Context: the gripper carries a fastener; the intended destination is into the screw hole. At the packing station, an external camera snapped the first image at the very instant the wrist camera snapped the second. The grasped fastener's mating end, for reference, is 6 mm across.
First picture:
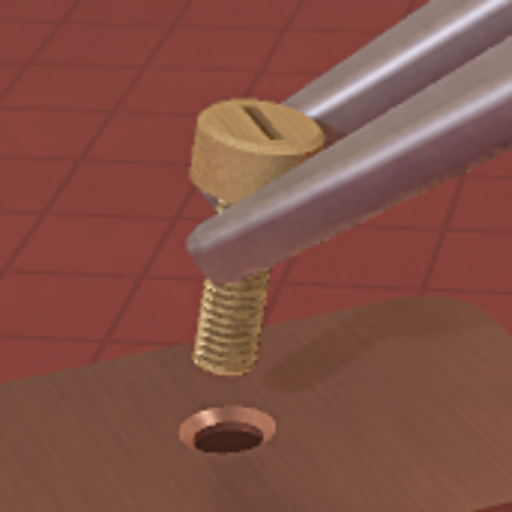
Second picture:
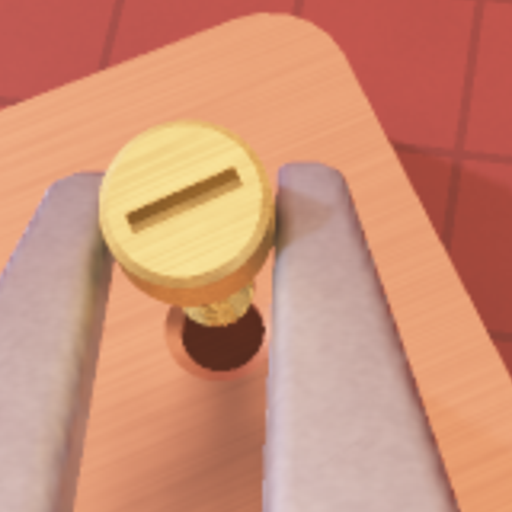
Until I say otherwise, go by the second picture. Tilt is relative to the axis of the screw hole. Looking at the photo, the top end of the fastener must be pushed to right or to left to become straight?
right
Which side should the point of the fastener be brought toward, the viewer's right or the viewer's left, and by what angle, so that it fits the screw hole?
The viewer's left, 2°
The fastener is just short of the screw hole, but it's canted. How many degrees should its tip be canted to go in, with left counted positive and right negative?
+2°
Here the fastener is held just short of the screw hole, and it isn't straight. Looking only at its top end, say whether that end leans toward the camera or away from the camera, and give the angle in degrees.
Toward the camera, 11°
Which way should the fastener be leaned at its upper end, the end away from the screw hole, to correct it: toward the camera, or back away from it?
Back away from it
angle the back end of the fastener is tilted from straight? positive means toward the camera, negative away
+11°
